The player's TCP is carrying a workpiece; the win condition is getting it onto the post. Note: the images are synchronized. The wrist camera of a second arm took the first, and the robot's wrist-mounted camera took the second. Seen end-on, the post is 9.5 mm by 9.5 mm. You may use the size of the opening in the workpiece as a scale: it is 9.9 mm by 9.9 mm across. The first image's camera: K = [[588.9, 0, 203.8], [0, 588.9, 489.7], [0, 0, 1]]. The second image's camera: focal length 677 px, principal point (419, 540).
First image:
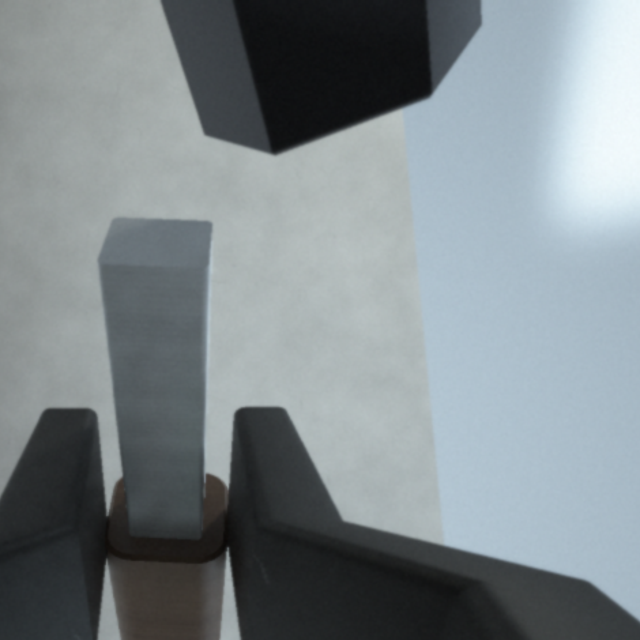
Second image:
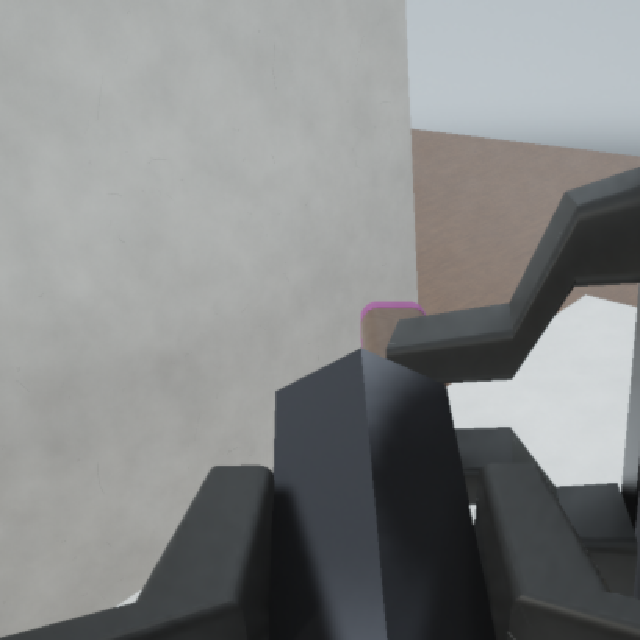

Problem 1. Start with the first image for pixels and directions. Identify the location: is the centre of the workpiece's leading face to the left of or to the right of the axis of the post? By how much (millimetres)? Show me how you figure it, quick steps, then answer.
Leading end at (334, 87), post at (157, 241)
Gap along the axis ≈ 10.1 mm
Pushed straight on, it lands at (316, 208)
Its miss has a component of 155.3 px to the right
Scale that way ≈ 10.65 px/mm
Offset = 155.3 / 10.65 = 14.6 mm
Answer: right, 14.6 mm
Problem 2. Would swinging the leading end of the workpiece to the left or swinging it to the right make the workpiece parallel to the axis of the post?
left
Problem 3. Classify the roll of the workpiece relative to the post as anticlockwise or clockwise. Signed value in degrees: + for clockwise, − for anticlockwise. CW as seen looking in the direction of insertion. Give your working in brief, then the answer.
Across its leading end, its midline runs from (213, 135) to (472, 33)
Matched to the post, that would run from (213, 135) to (472, 33)
So it's rolled about 0°
Answer: 0
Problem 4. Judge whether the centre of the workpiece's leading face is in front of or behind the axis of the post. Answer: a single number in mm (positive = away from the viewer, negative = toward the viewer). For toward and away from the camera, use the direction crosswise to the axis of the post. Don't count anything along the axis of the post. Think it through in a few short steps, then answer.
The first image: leading end at (334, 87), post at (157, 241)
The second image: leading end at (362, 422), post at (420, 486)
Let g be the gap along the axis, d the offset away from the first image's camera, and s the offset to the right in the first image
s ≈ 14.6 mm
In the first image it looks 12.0 mm out along the axis: 0.91 g + 0.4 d - 0.06 s = 12.0
In the second image it looks -5.8 mm across the axis (right is positive): -0.98 d + 0.2 s = -5.8
Solving: g = 10.2 mm, d = 8.9 mm
Answer: 8.9
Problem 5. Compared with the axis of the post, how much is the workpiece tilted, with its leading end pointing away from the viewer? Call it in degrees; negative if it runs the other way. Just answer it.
3
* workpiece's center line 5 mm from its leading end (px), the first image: (322, 18)
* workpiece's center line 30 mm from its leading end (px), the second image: (379, 627)
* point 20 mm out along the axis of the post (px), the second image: (434, 559)
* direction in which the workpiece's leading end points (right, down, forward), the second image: [-0.11, -0.80, 0.59]
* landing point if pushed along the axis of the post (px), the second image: (362, 394)
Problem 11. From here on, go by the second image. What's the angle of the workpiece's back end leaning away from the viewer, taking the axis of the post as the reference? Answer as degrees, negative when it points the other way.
21
